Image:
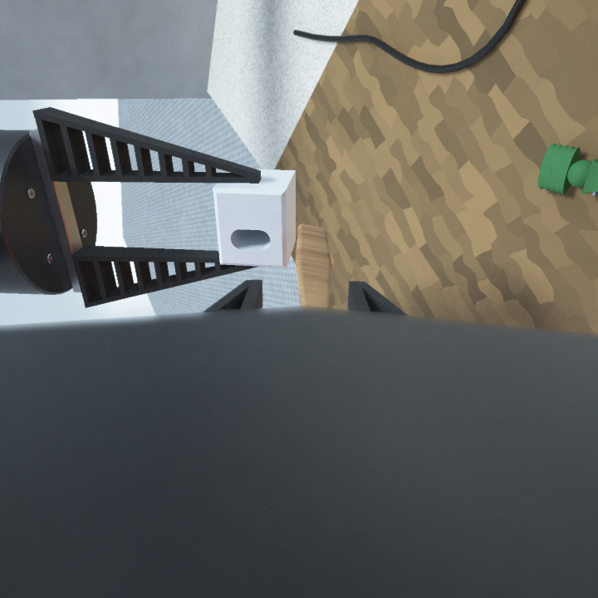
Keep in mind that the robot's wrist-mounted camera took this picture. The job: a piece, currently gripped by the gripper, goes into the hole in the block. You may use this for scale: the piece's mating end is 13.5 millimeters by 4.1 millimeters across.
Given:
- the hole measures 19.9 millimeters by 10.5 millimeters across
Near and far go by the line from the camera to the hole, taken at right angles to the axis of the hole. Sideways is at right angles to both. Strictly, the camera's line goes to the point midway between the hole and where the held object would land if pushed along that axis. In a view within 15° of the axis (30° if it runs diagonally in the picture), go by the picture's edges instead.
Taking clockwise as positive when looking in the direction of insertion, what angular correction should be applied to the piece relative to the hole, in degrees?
-11°

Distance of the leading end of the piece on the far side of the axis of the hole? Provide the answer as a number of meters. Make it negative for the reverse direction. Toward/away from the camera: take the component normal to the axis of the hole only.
-0.0191

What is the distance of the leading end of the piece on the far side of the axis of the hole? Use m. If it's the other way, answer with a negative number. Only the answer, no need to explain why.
-0.0191

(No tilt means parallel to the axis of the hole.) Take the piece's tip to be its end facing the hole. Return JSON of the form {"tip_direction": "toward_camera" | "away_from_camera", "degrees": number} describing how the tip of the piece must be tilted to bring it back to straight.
{"tip_direction": "toward_camera", "degrees": 9}

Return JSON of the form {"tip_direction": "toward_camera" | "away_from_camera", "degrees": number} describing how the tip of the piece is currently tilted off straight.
{"tip_direction": "away_from_camera", "degrees": 9}

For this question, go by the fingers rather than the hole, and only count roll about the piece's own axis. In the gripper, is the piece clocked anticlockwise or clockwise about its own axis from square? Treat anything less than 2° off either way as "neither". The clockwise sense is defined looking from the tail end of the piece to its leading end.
Clockwise

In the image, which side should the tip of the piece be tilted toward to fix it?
Right

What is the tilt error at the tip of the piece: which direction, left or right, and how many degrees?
Left, 2°

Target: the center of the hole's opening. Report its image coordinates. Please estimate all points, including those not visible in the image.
(250, 239)

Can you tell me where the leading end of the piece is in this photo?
(312, 228)

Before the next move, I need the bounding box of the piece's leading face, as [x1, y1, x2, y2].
[304, 224, 320, 232]

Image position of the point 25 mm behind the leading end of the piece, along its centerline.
(312, 241)

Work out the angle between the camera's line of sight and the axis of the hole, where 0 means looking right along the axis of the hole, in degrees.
25

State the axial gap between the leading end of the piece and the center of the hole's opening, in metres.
0.0023

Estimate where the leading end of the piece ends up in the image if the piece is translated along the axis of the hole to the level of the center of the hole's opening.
(312, 226)

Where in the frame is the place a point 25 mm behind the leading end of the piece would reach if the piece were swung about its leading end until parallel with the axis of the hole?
(307, 248)

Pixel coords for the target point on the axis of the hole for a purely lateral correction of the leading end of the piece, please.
(249, 241)
